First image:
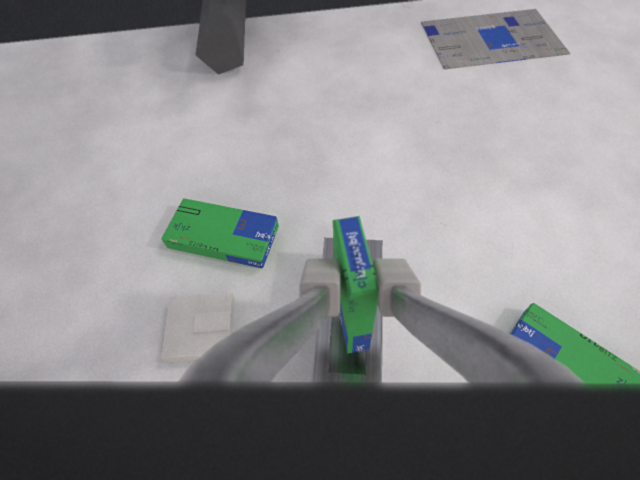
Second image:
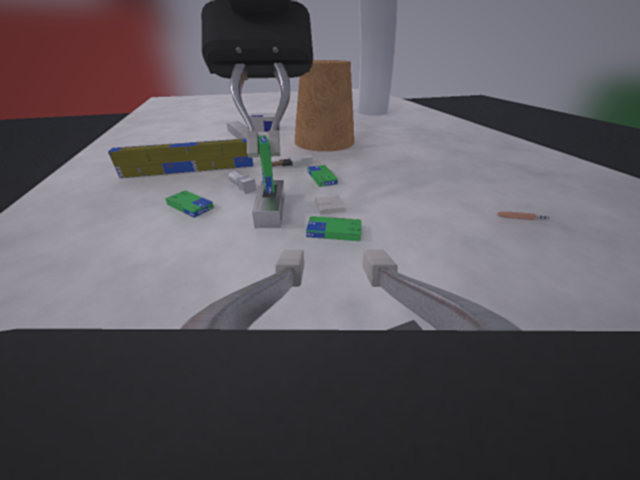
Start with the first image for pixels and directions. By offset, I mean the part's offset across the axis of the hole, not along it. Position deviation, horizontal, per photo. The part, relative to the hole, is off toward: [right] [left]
Right
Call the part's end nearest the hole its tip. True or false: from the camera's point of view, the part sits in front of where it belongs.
False
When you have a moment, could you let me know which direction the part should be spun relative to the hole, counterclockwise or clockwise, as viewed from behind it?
Clockwise
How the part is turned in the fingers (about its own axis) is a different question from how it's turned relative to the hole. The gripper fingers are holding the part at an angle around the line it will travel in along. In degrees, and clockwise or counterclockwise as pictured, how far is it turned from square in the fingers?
10 degrees, counterclockwise
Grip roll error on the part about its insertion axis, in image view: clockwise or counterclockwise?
counterclockwise
